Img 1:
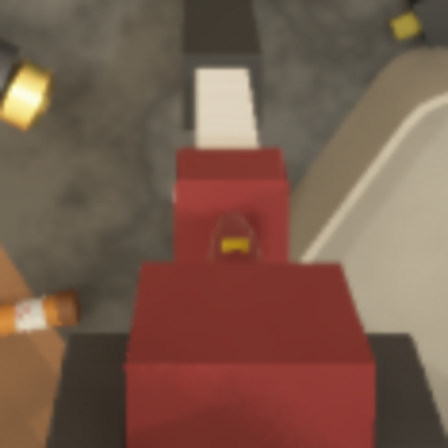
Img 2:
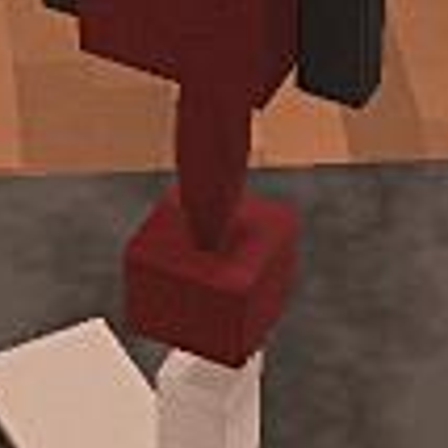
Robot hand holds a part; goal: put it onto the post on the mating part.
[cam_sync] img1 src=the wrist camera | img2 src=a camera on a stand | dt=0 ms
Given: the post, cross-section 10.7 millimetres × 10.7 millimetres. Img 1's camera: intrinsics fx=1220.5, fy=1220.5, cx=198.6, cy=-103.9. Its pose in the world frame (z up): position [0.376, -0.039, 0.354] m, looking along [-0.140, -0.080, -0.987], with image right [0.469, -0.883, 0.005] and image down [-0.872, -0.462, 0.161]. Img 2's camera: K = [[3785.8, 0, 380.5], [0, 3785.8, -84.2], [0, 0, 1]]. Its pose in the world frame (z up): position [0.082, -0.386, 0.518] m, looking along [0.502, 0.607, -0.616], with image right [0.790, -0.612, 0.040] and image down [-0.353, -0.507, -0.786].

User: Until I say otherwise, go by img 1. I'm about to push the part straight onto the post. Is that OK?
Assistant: Yes. It's lined up and straight, so slide it straight on.
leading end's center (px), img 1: x=229, y=197
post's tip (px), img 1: x=227, y=175
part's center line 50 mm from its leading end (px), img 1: x=240, y=351
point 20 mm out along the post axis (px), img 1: x=231, y=222
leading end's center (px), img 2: x=210, y=310
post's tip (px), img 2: x=209, y=360
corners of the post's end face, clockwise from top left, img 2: x=192, y=323, x=261, y=348, x=227, y=397, x=157, y=372
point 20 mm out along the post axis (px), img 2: x=211, y=254
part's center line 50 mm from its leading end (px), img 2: x=215, y=29
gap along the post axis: 9.7 mm
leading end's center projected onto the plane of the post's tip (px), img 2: x=209, y=360
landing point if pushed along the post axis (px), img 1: x=227, y=175
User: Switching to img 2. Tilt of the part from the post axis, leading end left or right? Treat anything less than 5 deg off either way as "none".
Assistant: none
